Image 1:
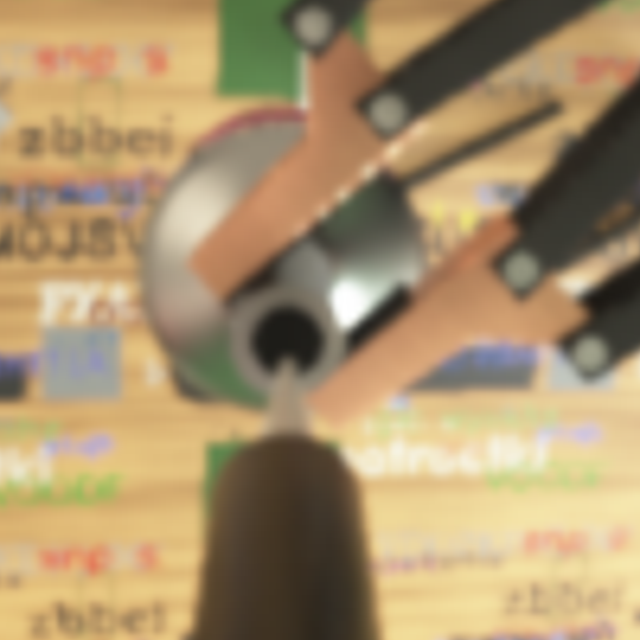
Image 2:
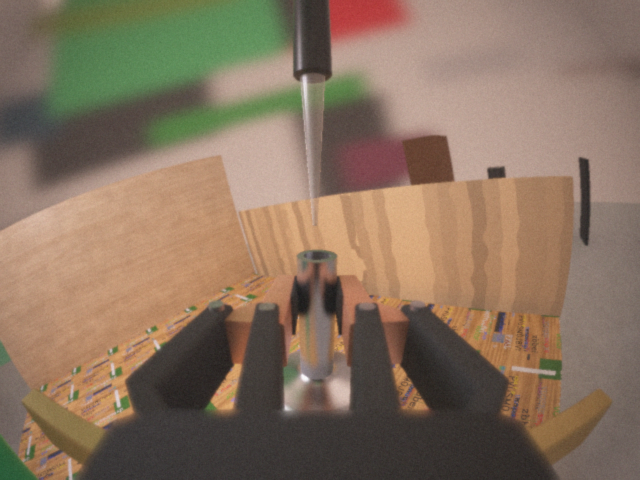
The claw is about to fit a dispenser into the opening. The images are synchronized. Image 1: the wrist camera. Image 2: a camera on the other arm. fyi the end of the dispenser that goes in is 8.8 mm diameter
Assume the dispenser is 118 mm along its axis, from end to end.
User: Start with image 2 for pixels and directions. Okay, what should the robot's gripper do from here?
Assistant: Shift the dispenser 1 mm to the right and 1 mm toward the viewer. Then push it straight in.
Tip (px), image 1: (287, 366)
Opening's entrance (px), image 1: (287, 341)
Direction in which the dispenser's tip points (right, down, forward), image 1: [-0.01, -0.30, 0.95]
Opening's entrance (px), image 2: (317, 255)
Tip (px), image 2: (315, 225)
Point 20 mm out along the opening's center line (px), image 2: (317, 201)
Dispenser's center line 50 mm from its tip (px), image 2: (312, 88)
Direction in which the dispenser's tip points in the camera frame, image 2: [0.02, 0.97, 0.25]
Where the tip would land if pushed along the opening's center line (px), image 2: (315, 254)
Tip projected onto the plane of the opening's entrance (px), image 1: (286, 349)
